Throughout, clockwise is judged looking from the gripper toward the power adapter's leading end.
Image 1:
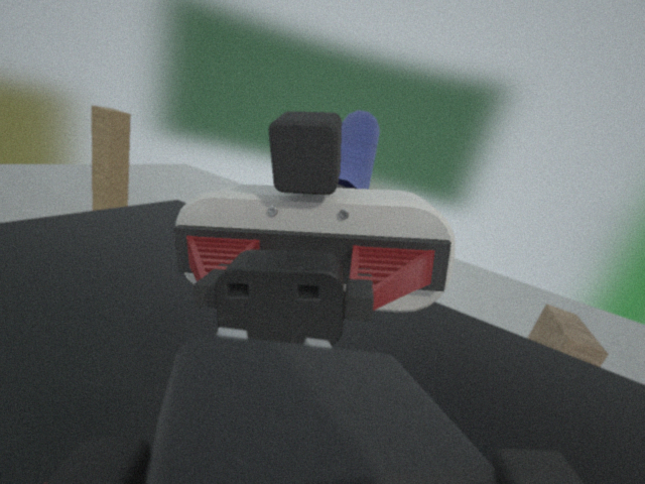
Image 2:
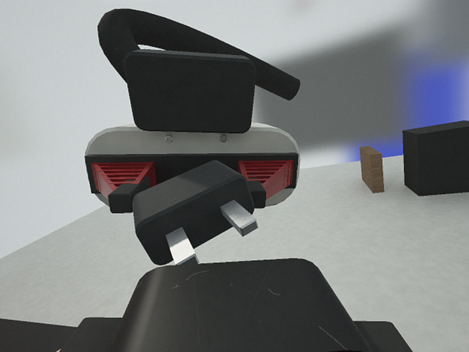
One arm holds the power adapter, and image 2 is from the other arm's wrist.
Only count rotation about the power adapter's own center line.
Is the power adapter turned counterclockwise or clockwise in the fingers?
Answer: Clockwise

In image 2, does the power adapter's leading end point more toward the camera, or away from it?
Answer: Toward

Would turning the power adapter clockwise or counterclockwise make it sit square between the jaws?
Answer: Counterclockwise
